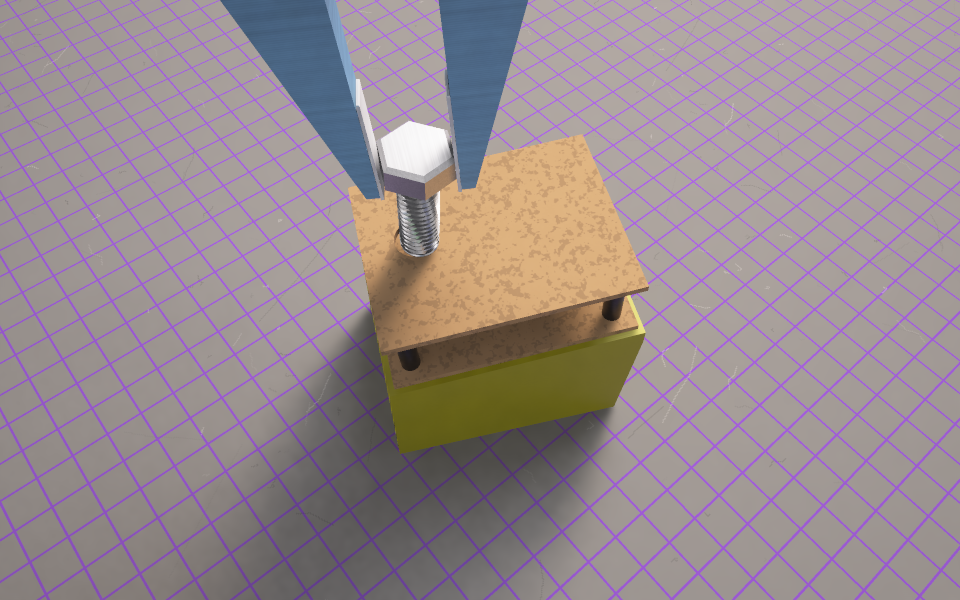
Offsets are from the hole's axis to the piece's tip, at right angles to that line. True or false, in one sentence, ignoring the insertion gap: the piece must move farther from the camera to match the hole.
True, it must move farther from the camera.

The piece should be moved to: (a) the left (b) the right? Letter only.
a

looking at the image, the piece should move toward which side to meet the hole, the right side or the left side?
the left side

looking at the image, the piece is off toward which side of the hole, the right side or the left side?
the right side

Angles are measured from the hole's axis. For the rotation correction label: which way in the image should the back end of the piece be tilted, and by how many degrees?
Left, 5.9°
